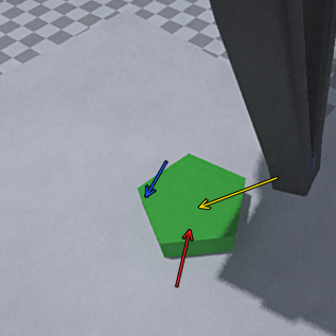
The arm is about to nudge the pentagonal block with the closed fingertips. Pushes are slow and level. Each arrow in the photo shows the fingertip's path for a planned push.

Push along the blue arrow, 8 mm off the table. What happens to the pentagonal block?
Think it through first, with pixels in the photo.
The push goes from [166, 162] to [146, 195].
In the photo, it goes mostly down.
The center of mass is at [194, 206].
The push's line passes left of the center of mass.
Pushing down, left of the center of mass, turns it counterclockwise.
Answer: It slides, and turns counterclockwise by about 20° (seen from above).
